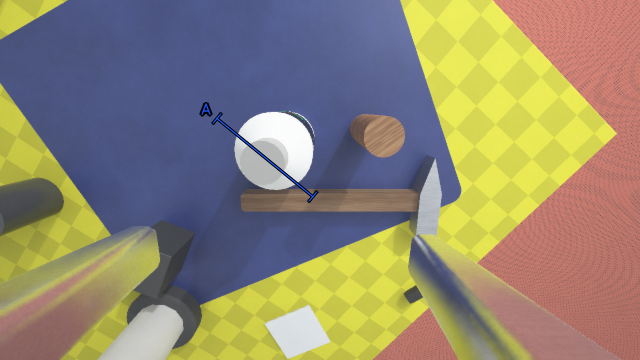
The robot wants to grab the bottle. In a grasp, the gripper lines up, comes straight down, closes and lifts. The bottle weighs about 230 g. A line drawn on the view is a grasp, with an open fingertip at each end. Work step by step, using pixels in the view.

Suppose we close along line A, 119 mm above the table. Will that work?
Open fingertips: [217, 118] and [312, 196]
Way in: clear.
The fingers overlap it by 21 mm from their tips.
Width at the pads: 27 mm
Once gripped, the pads press on it head-on.
Weight: about 230 g
Center of mass: [281, 145], 2 mm horizontally from the middle of where it's gripped
The pads can hold that.
Answer: Yes
